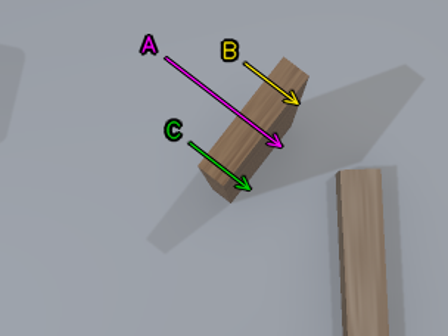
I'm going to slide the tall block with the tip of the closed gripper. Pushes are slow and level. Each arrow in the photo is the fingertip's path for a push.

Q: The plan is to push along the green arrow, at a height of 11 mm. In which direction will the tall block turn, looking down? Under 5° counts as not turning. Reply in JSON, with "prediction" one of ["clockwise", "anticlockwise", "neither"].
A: {"prediction": "anticlockwise"}
